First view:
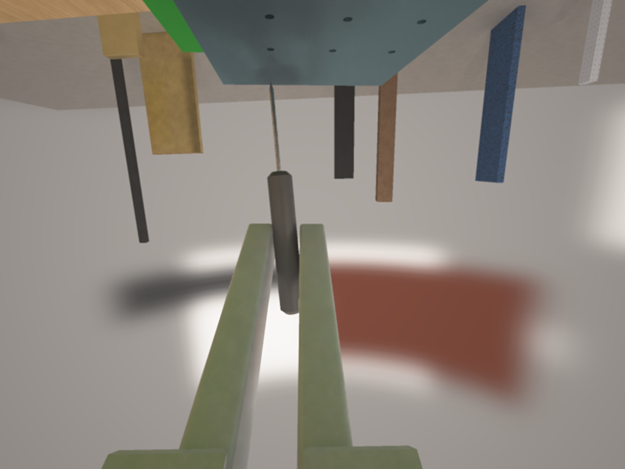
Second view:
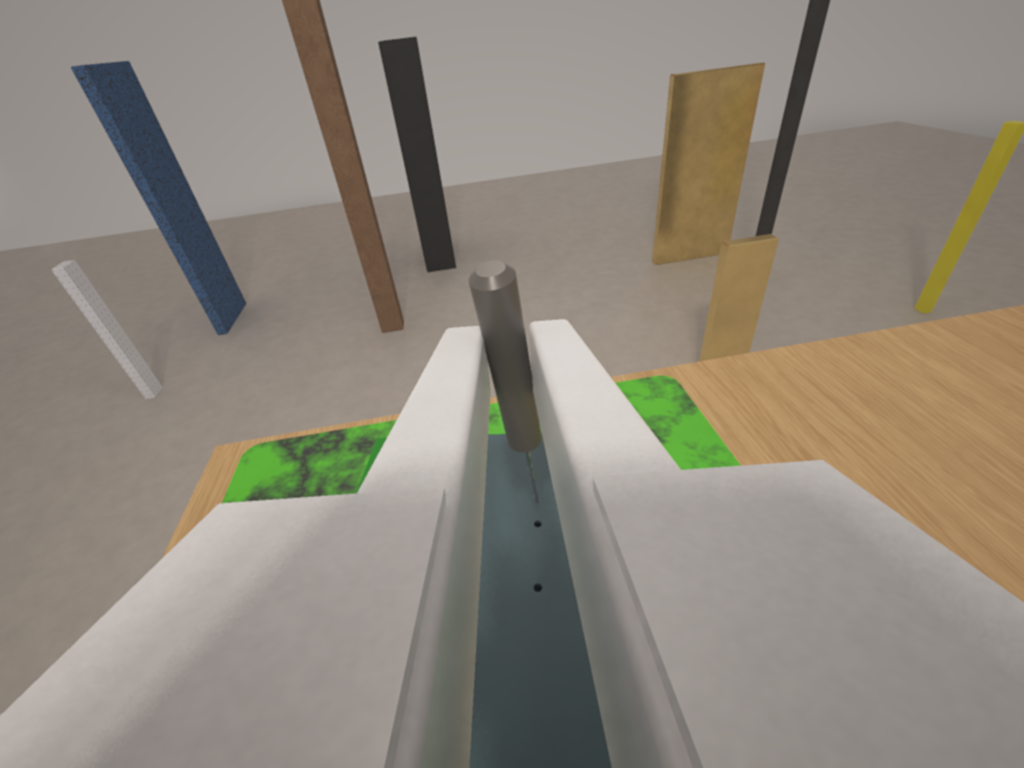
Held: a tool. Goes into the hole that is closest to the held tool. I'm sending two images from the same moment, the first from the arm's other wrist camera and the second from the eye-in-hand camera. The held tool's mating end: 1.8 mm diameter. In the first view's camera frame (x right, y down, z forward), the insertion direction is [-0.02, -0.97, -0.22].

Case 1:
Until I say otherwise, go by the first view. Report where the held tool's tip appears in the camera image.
(270, 82)
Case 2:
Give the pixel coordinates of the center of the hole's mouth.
(270, 49)
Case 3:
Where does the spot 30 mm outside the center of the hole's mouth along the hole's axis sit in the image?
(274, 129)
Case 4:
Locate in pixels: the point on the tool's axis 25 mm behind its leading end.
(276, 145)
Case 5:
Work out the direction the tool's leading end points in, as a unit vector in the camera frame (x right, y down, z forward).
[-0.09, -0.99, -0.10]
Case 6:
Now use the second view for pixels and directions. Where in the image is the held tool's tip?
(537, 503)
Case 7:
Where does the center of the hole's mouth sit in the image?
(537, 523)
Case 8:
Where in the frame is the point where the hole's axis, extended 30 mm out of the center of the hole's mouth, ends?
(532, 469)
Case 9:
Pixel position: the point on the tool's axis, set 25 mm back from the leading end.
(529, 463)
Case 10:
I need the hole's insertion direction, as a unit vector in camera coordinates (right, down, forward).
[0.10, 0.79, 0.61]
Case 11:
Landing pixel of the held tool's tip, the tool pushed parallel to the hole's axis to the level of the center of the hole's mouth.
(539, 524)
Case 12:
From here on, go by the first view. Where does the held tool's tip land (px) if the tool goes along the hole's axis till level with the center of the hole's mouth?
(269, 49)
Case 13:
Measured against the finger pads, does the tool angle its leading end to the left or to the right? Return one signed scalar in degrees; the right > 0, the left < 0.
-5
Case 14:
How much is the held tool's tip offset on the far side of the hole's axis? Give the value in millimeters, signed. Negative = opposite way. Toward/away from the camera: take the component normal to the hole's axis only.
-0.1
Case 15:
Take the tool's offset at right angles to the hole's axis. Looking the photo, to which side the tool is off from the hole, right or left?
Left
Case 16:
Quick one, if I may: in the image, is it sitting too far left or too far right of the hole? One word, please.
left
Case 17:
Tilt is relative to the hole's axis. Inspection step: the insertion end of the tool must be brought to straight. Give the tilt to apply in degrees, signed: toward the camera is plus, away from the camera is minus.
8°
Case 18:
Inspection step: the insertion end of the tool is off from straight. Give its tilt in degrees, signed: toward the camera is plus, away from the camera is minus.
-8°
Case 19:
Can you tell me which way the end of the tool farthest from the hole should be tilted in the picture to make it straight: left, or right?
Left
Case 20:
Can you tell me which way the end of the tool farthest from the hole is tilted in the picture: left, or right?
Right
